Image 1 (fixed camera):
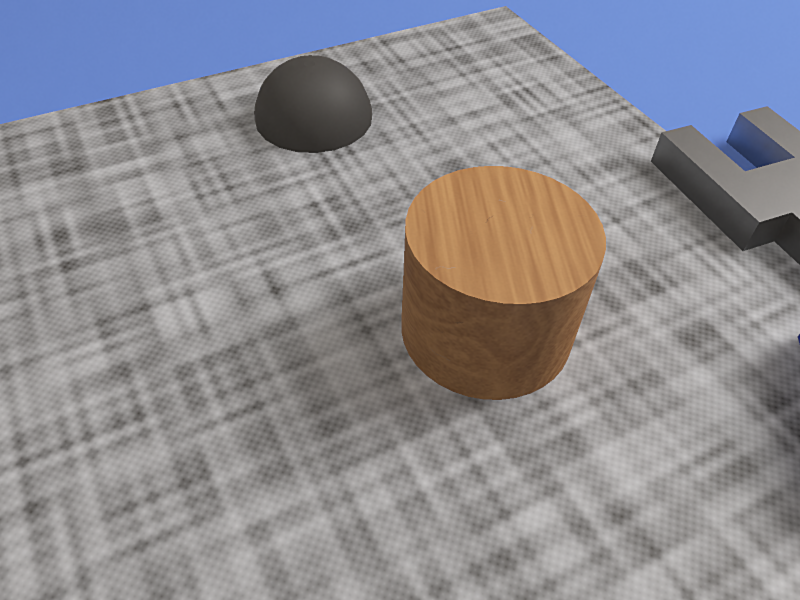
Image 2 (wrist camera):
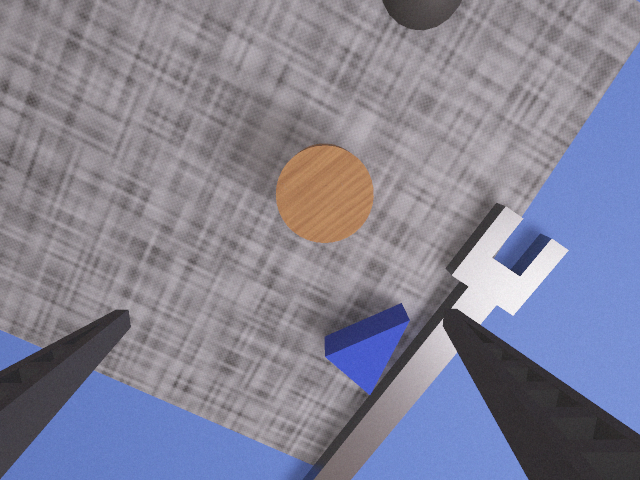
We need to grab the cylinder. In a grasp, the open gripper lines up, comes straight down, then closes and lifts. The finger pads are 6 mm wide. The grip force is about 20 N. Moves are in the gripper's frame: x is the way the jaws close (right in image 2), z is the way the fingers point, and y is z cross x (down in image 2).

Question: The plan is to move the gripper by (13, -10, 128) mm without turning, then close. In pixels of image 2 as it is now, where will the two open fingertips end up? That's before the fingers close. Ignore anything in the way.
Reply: (249, 206) and (403, 205)

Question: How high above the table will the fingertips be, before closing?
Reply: 24 mm

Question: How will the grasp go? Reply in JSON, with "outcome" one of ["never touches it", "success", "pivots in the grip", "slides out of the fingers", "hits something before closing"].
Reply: {"outcome": "success"}
